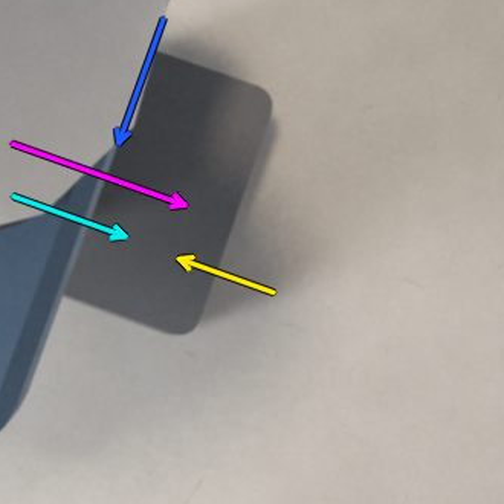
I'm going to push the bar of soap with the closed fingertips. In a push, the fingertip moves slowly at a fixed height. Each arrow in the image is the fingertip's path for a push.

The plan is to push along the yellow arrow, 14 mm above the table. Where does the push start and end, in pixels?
From [273, 292] to [179, 258]

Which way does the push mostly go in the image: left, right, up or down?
left

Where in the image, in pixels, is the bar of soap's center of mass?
[151, 192]

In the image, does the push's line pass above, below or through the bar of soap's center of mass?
Below it

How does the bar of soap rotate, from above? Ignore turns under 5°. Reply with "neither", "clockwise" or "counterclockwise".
clockwise
